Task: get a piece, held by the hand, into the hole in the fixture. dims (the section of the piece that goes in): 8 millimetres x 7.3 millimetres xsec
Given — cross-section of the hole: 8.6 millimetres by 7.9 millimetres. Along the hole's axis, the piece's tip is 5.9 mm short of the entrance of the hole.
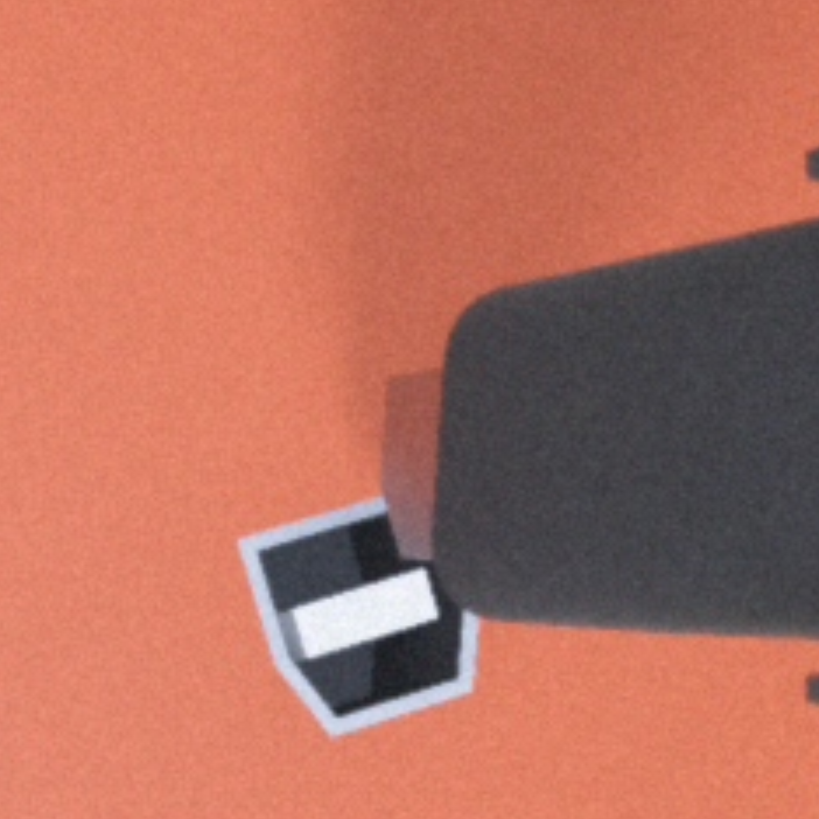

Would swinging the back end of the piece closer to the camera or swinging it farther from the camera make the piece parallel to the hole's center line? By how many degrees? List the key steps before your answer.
Tip at [466, 474]
20 mm back along its center line: [689, 456]
If it were straight, that would be at [668, 401]
The difference has a component of 7.0 px farther from the camera
At about 25.48 px/mm, that's 7.0 / 25.48 = 0.3 mm
Its back end leans asin(0.3 / 20) = 1° that way, so its tip points closer to the camera
Answer: Closer, 1 degree

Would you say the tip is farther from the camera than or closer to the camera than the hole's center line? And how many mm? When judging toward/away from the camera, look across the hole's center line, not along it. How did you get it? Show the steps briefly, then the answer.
Tip at [466, 474], hole at [371, 611]
Gap along the axis ≈ 5.9 mm
Pushed straight in, it lands at [418, 492]
Its miss has a component of 78.9 px farther from the camera
Scale that way ≈ 21.37 px/mm
Offset = 78.9 / 21.37 = 3.7 mm
Answer: Farther, 3.7 mm

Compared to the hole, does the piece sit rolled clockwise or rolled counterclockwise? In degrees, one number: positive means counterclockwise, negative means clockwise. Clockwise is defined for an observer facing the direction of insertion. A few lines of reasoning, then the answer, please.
Across its tip, its midline runs from [460, 563] to [472, 385]
Matched to the hole, that would run from [487, 559] to [445, 388]
So it's rolled about 20° clockwise
Answer: -20

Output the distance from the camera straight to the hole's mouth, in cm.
13.1 cm

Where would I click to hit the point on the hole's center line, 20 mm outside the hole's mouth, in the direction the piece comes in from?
[547, 565]

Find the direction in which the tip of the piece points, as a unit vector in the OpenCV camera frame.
[-0.36, -0.17, 0.92]

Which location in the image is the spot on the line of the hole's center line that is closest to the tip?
[417, 599]
